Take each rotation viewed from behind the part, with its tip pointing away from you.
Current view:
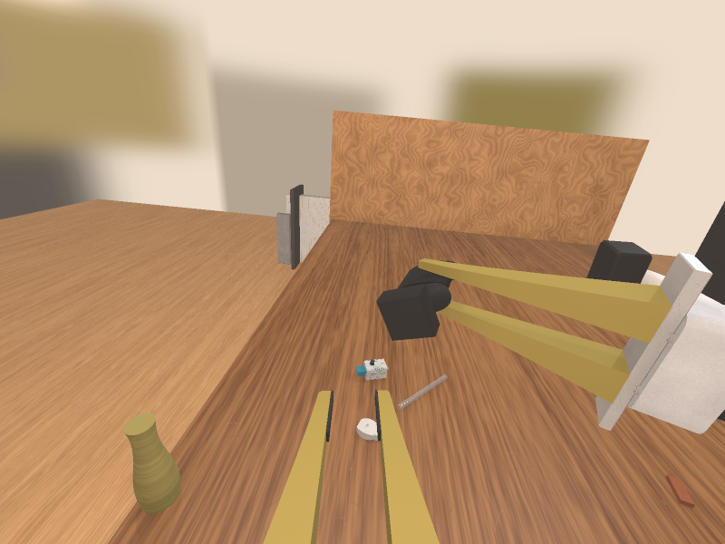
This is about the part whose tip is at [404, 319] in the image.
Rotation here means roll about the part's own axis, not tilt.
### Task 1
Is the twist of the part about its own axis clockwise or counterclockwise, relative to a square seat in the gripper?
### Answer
Clockwise
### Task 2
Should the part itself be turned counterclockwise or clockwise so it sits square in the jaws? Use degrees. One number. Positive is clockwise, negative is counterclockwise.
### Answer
-27
